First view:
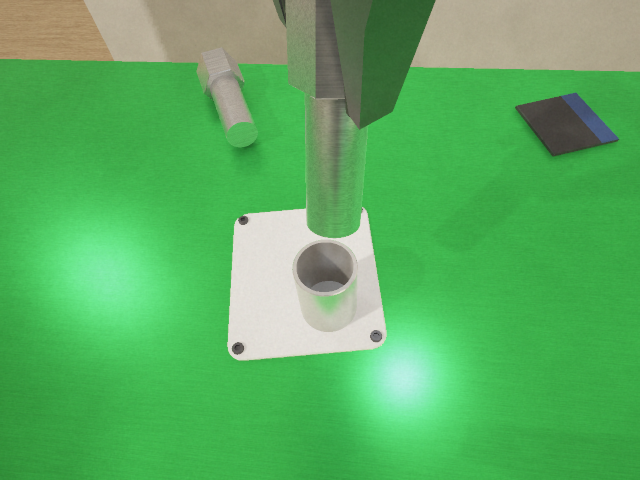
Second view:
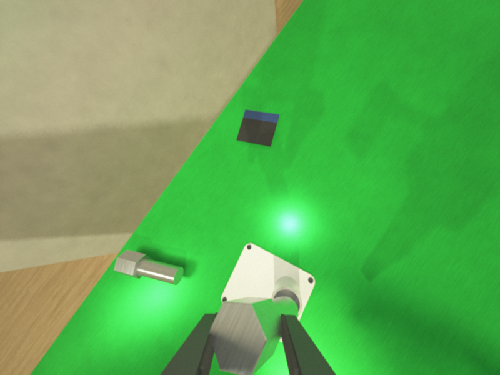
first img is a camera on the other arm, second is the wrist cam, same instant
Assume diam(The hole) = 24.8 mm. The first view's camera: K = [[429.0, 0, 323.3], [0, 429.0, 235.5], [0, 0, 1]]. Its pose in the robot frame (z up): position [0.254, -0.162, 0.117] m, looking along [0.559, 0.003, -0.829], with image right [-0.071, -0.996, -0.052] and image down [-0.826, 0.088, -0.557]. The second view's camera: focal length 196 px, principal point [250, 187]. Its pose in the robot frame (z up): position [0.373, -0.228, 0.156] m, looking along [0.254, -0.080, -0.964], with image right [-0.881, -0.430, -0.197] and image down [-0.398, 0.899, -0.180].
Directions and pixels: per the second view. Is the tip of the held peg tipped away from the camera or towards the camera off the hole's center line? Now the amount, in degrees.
Away, 12°
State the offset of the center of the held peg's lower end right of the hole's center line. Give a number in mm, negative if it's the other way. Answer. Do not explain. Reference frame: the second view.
-0.4
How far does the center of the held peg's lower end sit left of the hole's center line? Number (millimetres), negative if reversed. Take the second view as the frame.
0.4
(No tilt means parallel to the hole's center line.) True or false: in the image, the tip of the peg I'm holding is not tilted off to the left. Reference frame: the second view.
True
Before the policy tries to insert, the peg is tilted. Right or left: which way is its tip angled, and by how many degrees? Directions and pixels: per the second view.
Right, 16 degrees
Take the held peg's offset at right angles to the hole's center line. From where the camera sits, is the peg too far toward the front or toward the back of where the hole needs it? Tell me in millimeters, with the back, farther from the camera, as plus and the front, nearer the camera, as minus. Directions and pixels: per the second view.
-5.3 mm
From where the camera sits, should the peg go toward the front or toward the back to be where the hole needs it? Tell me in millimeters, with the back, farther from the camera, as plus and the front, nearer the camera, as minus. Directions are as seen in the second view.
+5.3 mm
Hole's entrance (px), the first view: [324, 266]
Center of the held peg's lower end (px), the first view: [333, 221]
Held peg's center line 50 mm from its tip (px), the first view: [337, 88]
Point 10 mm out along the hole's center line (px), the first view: [323, 254]
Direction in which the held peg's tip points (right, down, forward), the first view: [-0.01, 0.80, 0.60]
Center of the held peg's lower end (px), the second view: [285, 310]
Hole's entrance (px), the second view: [286, 303]
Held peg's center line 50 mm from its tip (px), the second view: [260, 323]
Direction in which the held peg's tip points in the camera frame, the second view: [0.43, 0.37, 0.82]
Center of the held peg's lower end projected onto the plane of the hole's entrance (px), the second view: [286, 297]
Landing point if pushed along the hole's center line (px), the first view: [335, 260]
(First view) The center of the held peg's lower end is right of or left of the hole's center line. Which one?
Right
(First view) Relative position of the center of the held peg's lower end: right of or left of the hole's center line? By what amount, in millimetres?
Right, 4.8 mm
